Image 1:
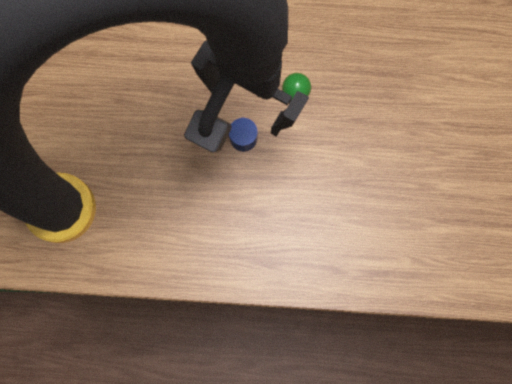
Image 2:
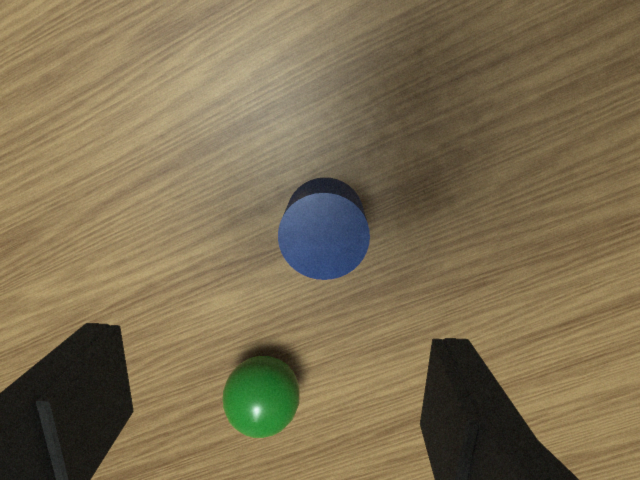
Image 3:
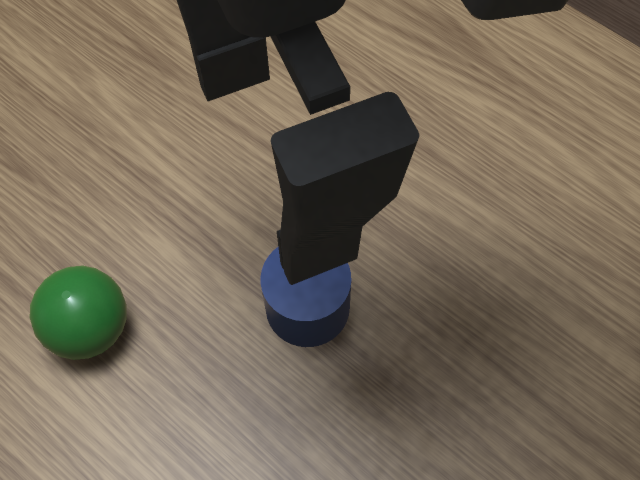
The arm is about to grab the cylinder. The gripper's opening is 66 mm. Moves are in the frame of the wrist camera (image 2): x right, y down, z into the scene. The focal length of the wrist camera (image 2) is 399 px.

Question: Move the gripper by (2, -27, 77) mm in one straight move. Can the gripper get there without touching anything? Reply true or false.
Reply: true

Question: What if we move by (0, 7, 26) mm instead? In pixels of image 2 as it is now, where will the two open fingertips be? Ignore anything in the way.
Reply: (171, 364) and (401, 374)

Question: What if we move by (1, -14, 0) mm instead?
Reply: (134, 305) and (430, 317)
